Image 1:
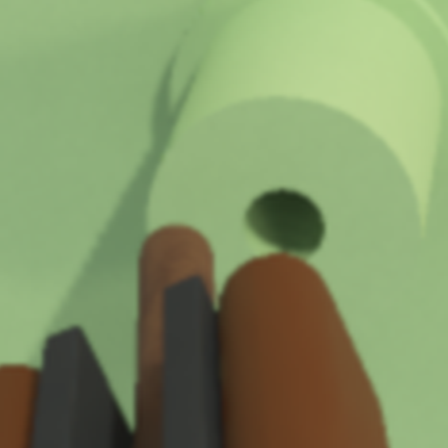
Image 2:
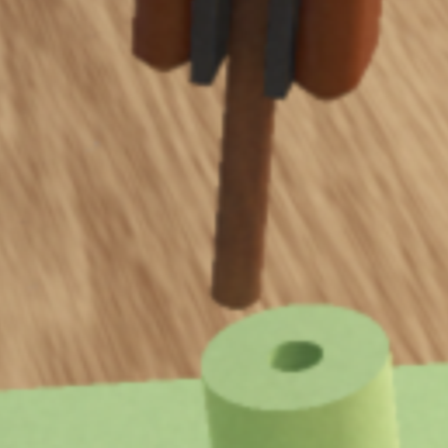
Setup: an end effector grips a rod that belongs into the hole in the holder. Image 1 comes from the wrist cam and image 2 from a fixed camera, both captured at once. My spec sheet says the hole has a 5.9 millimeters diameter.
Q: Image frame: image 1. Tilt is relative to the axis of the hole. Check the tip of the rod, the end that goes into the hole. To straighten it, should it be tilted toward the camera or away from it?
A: Toward the camera
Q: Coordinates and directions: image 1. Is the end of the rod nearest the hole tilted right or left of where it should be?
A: left
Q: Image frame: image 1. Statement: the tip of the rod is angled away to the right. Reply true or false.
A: false
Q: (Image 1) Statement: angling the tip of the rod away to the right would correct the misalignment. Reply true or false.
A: true
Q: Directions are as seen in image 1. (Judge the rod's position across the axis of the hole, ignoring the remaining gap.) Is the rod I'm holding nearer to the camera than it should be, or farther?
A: It's farther than it should be.
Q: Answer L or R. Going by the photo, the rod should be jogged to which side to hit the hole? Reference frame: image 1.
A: R
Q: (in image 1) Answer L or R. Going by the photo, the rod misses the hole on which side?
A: L
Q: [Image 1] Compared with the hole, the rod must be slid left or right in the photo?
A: Right
